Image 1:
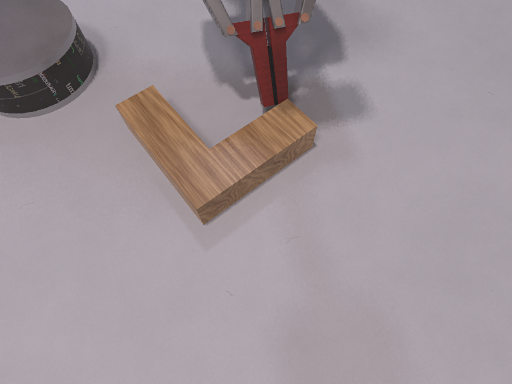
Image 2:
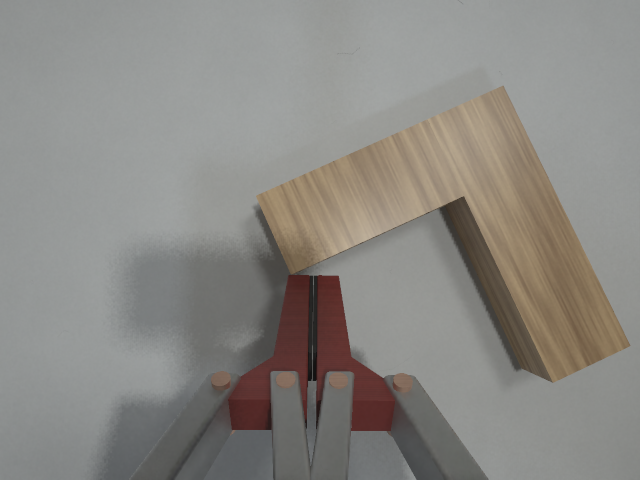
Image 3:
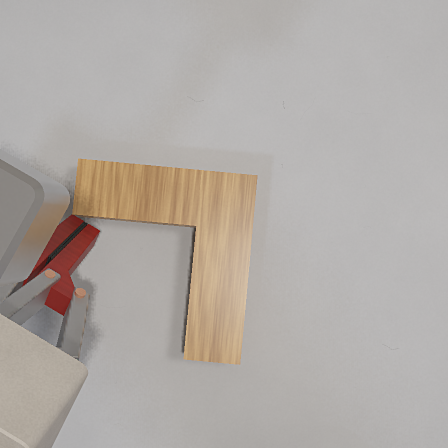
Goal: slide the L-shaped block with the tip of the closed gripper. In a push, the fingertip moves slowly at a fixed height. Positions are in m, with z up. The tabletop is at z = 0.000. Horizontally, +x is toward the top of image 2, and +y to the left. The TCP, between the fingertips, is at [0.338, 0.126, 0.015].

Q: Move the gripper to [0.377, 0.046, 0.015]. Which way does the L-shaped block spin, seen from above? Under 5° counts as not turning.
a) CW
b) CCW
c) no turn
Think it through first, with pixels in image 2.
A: The push goes from [313, 288] to [555, 170].
In image 2, it goes mostly right.
The center of mass is at [451, 221].
The push's line passes through the center of mass.
Pushing right, through the center of mass, slides it with almost no turn.
Answer: c

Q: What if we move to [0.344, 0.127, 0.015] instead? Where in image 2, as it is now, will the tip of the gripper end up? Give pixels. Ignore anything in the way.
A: [309, 270]

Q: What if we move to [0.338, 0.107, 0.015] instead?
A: [369, 288]
